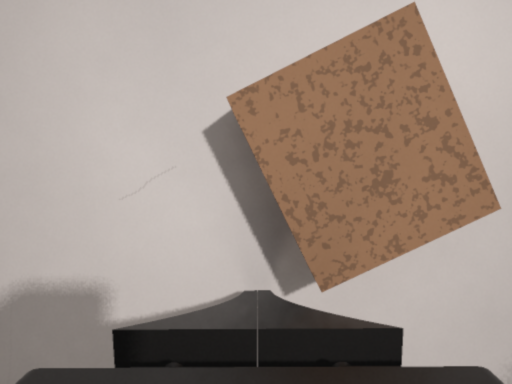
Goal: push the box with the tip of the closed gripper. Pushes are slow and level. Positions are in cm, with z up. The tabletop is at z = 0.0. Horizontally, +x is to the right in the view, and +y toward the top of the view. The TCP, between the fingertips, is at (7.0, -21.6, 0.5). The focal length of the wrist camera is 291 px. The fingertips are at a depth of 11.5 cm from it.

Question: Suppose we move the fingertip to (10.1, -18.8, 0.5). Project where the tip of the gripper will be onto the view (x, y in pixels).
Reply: (336, 230)

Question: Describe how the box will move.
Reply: It slides, and turns counterclockwise by about 20° (seen from above).
